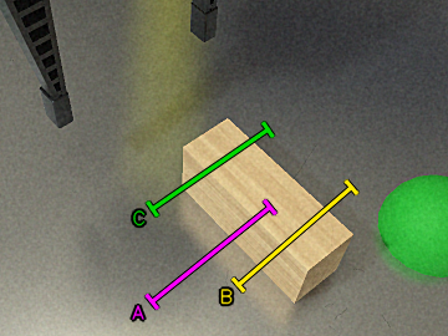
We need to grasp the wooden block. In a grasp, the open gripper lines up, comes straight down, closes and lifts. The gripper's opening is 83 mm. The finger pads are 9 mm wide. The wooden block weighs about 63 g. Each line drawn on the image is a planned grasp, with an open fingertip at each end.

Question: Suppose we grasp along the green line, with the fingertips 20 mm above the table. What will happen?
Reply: It's held firmly, and lifts cleanly.
